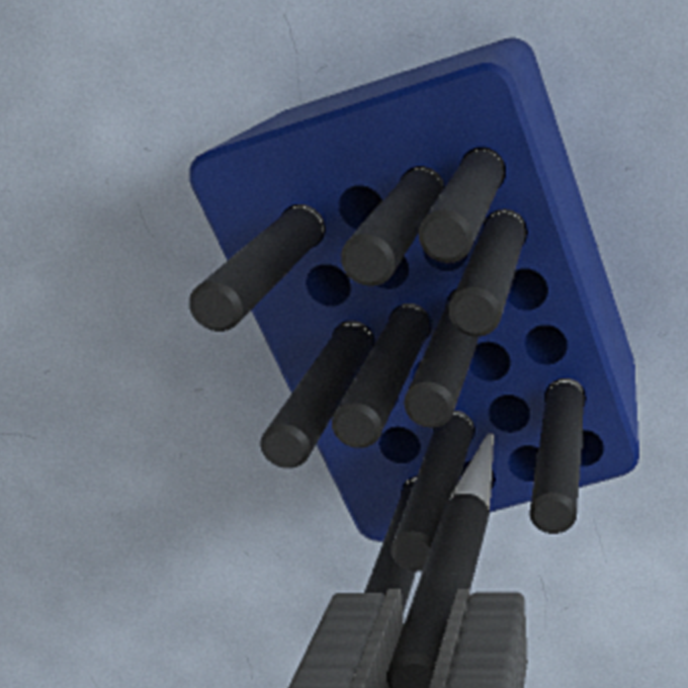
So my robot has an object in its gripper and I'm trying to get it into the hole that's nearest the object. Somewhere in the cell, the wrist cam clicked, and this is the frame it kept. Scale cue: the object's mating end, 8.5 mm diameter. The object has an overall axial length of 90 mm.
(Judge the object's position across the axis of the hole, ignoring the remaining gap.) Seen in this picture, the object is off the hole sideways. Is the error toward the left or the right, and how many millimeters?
Toward the left, 3.1 mm

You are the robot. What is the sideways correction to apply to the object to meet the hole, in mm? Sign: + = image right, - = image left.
+3.1 mm

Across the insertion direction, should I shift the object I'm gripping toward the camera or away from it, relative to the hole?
I should shift it toward the camera.

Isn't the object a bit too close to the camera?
No

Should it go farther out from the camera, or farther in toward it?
Farther in toward the camera, 3.6 mm.

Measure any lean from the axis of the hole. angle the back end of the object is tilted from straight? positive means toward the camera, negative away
+2.1°

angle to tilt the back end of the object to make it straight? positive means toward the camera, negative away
-2.1°
